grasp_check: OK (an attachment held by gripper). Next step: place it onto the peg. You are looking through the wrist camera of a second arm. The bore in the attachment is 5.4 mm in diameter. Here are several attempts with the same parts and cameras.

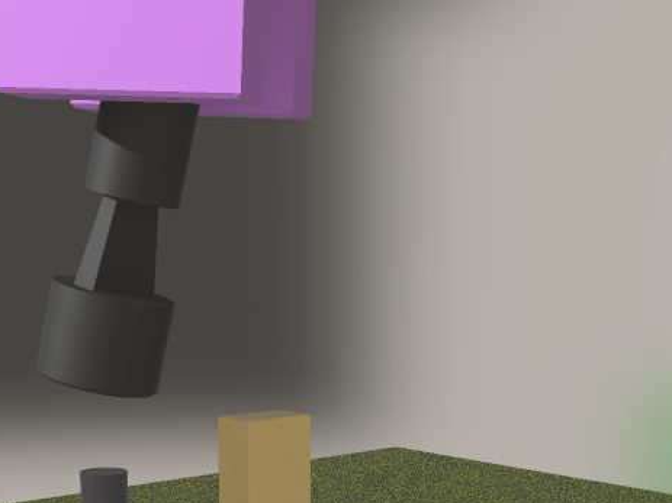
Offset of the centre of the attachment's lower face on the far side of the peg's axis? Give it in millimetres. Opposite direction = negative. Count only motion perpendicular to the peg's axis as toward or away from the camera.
-2

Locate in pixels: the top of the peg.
(103, 471)

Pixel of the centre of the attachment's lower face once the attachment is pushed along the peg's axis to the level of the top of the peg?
(100, 475)

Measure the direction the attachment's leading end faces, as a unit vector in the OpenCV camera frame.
[-0.23, 0.94, 0.26]

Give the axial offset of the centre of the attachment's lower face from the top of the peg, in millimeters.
10

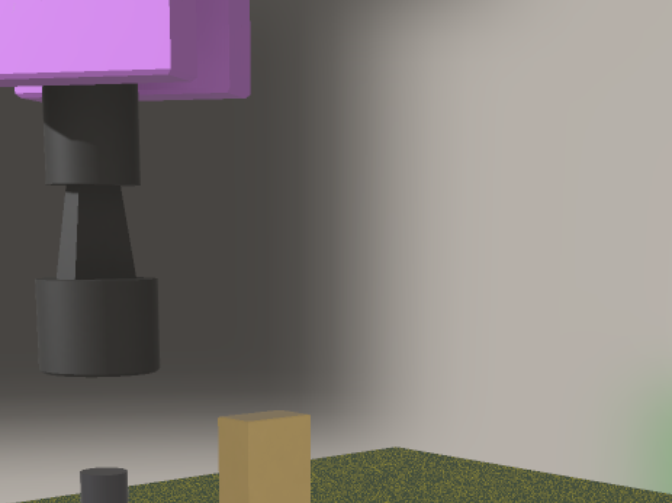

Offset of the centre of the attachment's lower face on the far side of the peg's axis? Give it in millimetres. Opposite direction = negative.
0

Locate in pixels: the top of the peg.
(103, 471)

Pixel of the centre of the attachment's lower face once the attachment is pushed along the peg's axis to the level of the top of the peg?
(103, 471)

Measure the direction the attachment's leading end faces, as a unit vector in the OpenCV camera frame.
[0.00, 0.98, 0.22]

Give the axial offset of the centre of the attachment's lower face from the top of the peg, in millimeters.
11

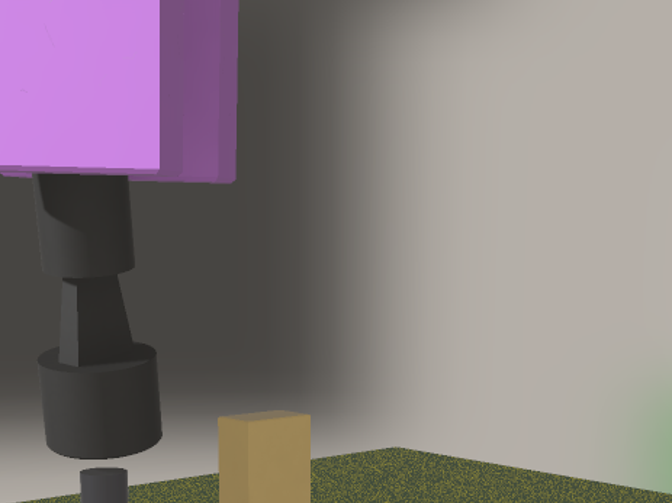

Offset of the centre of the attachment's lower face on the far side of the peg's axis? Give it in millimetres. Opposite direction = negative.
4

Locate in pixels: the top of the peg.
(103, 471)

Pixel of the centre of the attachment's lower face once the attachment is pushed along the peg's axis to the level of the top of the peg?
(105, 465)

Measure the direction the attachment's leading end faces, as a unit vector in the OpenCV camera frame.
[0.02, 0.92, 0.40]

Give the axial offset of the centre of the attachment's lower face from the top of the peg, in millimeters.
3

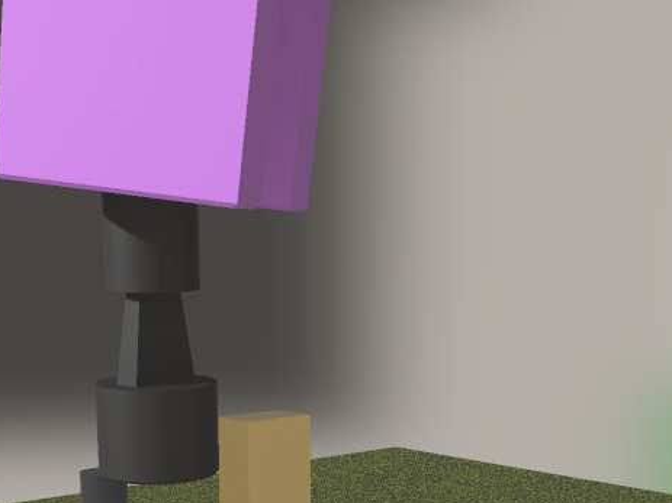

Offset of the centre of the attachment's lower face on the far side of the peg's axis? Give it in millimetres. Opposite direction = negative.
-3

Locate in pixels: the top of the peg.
(103, 471)

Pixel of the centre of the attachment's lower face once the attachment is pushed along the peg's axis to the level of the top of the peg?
(159, 475)

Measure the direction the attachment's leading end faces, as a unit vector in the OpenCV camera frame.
[0.00, 0.97, 0.25]

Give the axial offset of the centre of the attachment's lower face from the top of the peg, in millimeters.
0

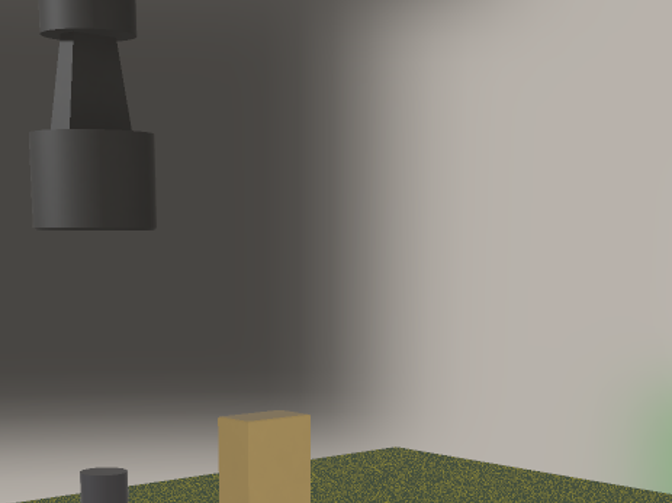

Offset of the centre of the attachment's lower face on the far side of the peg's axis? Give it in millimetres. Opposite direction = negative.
0

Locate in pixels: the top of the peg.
(103, 471)

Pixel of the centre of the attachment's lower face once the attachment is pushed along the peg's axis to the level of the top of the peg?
(103, 471)

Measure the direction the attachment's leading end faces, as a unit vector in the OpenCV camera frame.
[0.00, 0.98, 0.22]

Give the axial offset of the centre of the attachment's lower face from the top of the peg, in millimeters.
25

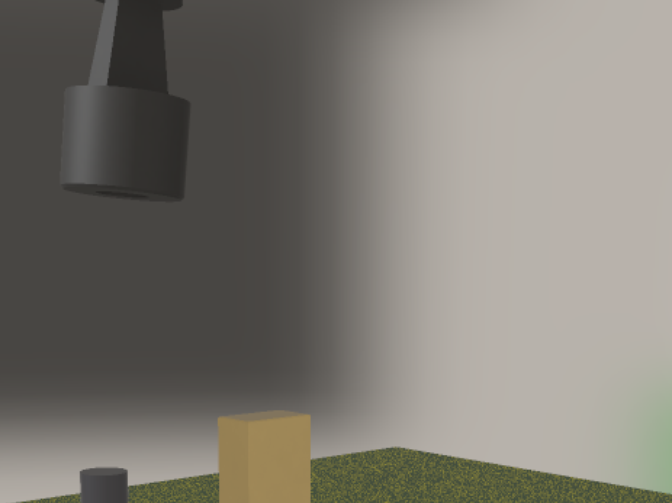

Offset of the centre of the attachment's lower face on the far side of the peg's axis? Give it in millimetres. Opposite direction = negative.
-1

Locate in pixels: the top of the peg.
(103, 471)

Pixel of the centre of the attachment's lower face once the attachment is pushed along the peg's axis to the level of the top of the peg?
(130, 472)

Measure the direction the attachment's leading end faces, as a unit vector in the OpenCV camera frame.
[-0.09, 0.98, 0.15]

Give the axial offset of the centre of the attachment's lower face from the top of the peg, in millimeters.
29

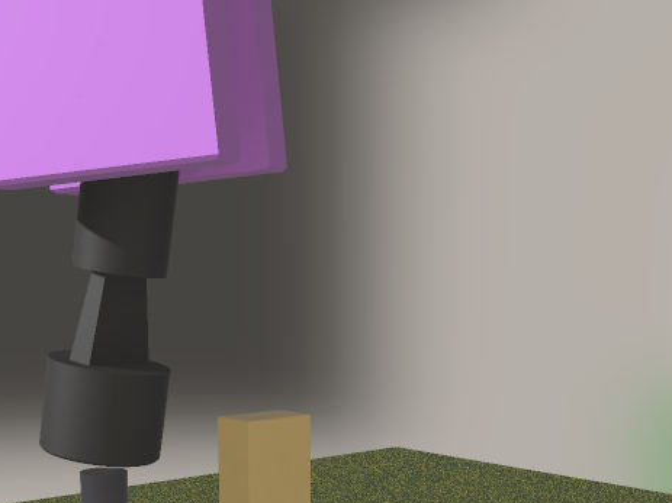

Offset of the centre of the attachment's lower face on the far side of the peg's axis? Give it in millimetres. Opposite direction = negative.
-2

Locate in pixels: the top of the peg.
(103, 471)

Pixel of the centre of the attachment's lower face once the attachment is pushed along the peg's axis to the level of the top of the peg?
(100, 475)

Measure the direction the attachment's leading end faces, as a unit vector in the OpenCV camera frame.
[-0.15, 0.96, 0.25]

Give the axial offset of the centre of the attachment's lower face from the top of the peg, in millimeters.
2

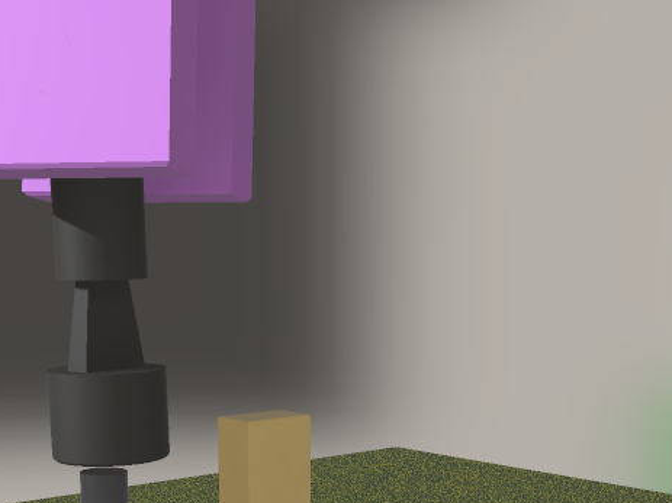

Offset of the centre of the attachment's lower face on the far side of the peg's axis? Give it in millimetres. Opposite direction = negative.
2

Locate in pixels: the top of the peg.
(103, 471)

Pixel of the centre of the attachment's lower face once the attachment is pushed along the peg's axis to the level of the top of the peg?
(112, 467)

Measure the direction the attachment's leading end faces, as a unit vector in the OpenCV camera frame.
[0.02, 0.98, 0.22]

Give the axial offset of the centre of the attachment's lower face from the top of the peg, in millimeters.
1
